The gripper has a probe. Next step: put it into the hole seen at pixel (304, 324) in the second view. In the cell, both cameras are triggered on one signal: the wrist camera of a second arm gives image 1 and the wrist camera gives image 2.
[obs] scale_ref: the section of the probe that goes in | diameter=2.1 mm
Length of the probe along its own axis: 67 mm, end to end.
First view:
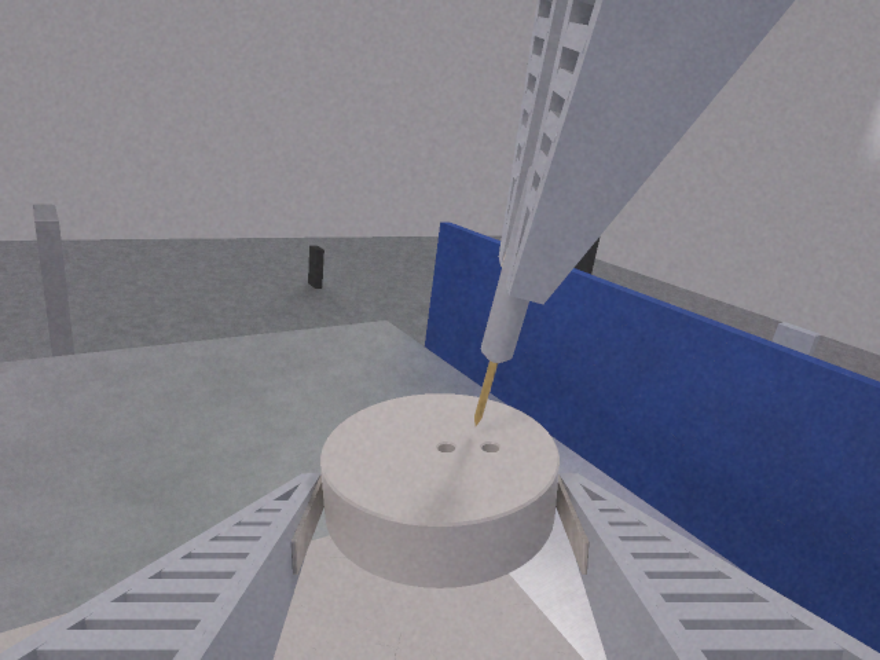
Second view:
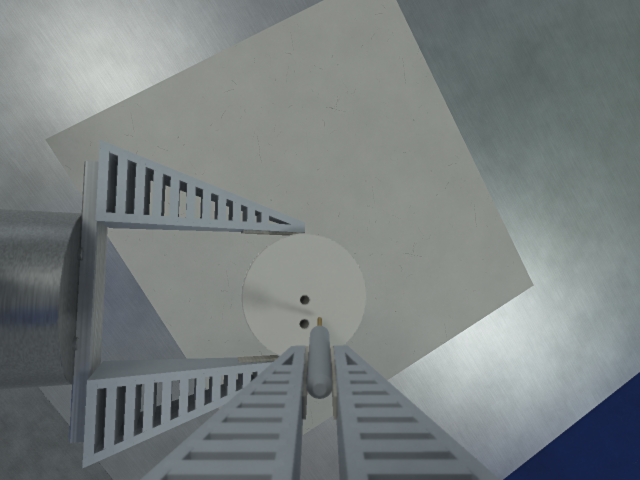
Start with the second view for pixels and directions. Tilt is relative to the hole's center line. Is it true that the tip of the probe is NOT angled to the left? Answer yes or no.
yes

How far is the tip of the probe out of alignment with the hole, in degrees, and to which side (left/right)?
11 degrees, right

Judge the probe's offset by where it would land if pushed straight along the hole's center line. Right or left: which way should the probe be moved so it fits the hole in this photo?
left

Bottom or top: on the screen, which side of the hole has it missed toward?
top

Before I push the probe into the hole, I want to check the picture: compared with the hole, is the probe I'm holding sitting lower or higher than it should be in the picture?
higher

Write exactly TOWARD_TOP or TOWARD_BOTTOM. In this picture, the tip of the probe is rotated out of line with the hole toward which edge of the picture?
TOWARD_TOP

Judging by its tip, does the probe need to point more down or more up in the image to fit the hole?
down

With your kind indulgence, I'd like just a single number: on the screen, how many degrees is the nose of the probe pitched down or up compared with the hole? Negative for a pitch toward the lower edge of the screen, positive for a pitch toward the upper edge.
+10°
